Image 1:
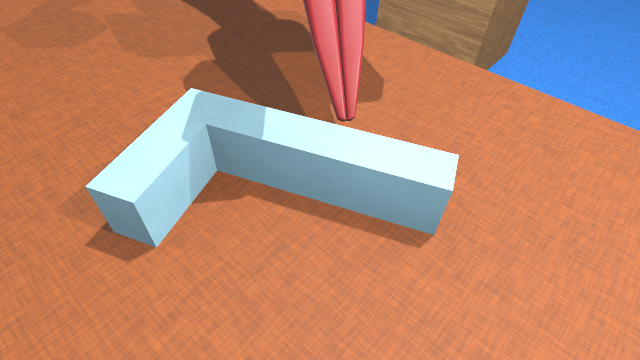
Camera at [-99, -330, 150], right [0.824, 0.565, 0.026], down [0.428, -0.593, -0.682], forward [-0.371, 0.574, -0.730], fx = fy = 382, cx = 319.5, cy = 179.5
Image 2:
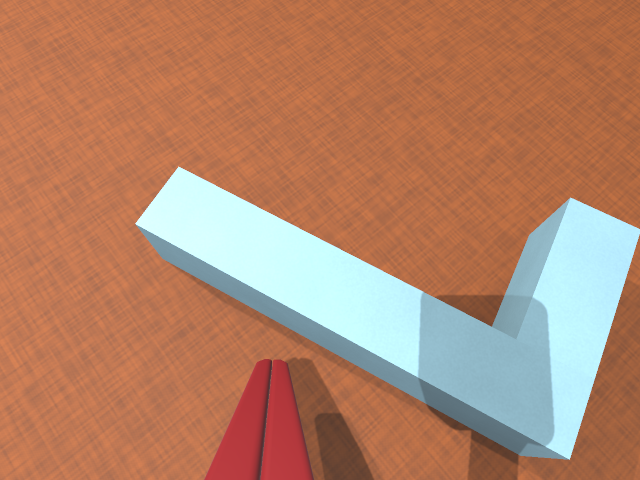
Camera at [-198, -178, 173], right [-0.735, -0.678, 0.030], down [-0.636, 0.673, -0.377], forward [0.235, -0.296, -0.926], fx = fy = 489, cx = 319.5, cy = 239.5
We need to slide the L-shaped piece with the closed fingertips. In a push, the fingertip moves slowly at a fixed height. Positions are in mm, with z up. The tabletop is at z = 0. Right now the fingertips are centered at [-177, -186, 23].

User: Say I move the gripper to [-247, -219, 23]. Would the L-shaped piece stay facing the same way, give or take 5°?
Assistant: Yes
